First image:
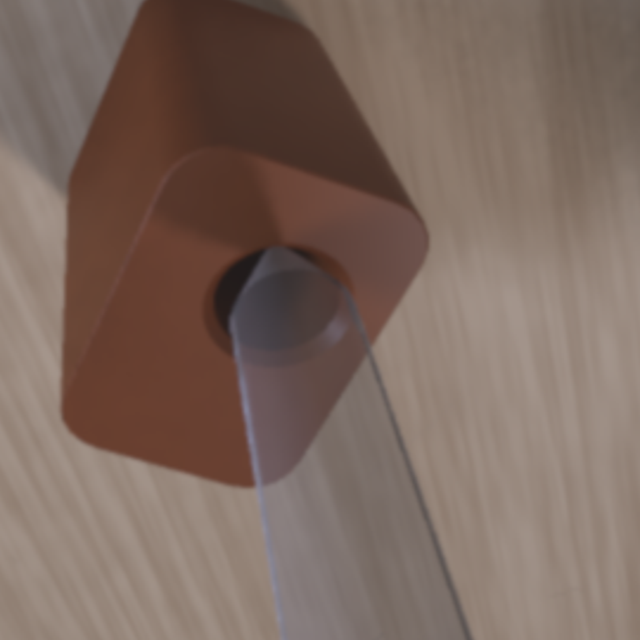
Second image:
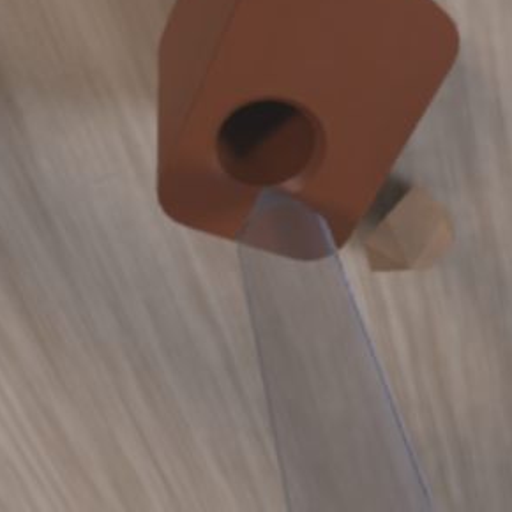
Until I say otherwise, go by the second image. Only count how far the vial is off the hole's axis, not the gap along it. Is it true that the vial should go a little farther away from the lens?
No
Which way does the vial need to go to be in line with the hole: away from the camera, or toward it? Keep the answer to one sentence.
It needs to go toward the camera.
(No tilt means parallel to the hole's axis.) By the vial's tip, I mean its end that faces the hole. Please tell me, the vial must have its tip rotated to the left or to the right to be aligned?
To the right.
